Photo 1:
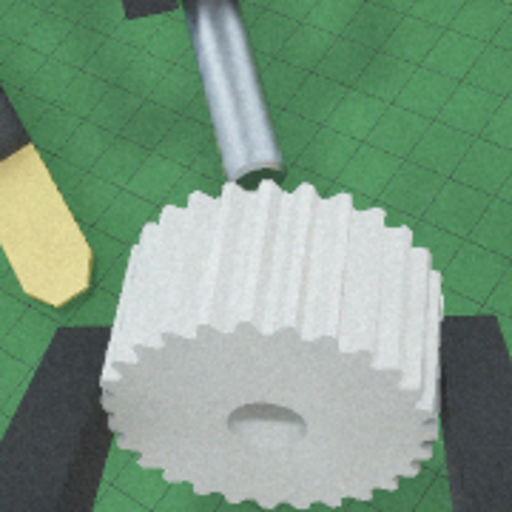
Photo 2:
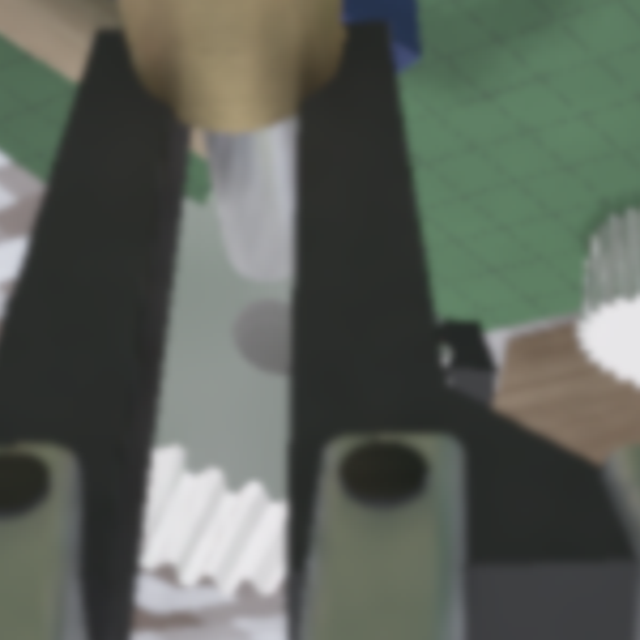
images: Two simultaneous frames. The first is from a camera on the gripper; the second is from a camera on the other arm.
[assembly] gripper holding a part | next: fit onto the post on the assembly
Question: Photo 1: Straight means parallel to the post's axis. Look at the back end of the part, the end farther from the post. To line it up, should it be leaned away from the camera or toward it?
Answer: Away

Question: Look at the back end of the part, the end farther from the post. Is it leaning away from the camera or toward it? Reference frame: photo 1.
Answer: Toward it

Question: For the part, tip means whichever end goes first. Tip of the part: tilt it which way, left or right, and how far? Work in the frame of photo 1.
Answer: 18° to the left

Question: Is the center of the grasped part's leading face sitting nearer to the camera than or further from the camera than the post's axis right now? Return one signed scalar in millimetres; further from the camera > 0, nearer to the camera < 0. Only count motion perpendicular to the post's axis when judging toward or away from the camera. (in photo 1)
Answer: -2.9

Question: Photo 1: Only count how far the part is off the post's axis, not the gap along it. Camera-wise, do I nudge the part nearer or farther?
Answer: farther

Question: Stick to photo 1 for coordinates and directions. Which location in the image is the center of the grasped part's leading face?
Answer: x=286, y=289

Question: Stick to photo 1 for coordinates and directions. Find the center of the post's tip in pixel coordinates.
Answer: x=258, y=182

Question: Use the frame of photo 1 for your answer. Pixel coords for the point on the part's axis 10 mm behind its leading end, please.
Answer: x=276, y=362

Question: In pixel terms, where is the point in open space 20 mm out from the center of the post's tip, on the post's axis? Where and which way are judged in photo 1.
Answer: x=298, y=331

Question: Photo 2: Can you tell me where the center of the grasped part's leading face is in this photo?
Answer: x=275, y=336

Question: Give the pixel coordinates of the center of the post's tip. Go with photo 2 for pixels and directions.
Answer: x=268, y=244

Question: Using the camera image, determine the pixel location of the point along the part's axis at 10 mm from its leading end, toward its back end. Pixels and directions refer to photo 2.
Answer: x=248, y=390

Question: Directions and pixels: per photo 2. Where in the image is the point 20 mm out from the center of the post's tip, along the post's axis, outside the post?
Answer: x=280, y=321

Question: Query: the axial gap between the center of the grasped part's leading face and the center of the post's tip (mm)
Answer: 16.0 mm

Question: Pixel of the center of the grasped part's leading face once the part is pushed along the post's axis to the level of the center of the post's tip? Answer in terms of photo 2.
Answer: x=265, y=275

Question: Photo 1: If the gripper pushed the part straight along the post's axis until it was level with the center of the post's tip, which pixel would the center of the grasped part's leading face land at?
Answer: x=254, y=170
